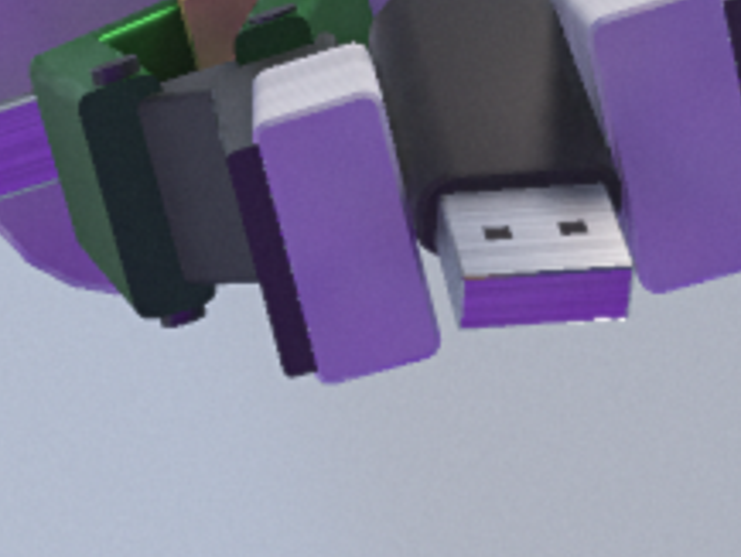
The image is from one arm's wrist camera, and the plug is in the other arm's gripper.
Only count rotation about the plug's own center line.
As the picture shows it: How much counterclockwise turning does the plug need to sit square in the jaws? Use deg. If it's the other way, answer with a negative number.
14.7
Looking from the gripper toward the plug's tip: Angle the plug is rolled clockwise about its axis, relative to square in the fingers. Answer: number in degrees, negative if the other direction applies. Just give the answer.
-14.7
